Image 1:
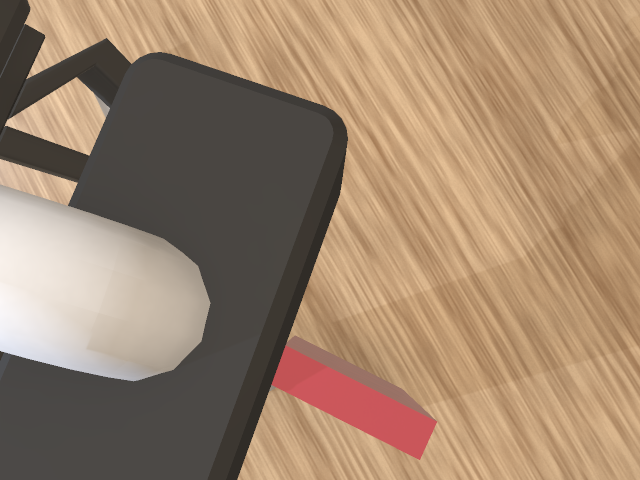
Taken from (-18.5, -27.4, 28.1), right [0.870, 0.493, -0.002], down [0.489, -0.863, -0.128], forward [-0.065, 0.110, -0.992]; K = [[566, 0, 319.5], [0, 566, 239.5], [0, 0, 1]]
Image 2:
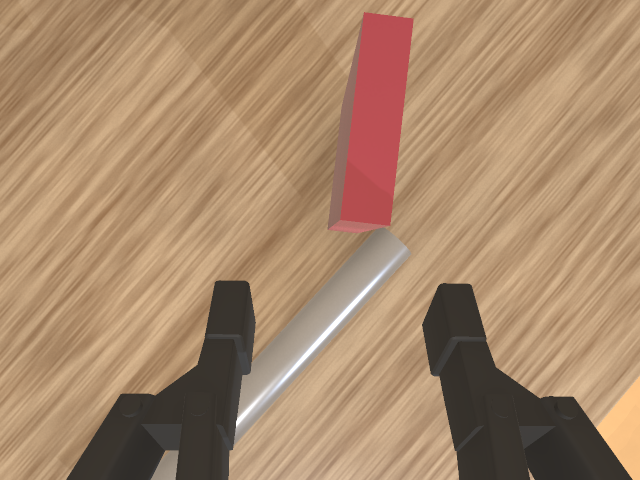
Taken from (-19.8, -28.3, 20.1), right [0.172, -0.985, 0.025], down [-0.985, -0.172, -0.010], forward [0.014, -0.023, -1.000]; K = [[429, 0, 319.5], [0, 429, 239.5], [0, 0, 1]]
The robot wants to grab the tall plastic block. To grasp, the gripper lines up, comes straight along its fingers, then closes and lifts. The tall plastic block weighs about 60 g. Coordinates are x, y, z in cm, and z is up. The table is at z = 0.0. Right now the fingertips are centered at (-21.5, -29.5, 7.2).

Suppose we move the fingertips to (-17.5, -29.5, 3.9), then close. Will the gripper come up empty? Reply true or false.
false

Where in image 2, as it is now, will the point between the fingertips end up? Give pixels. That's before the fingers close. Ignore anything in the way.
(352, 188)

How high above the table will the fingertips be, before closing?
3.9 cm

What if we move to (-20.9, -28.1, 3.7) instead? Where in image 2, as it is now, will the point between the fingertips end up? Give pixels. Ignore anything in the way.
(301, 271)

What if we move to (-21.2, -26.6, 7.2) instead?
(247, 279)

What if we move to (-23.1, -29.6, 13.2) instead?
(357, 457)

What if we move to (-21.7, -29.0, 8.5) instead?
(326, 317)
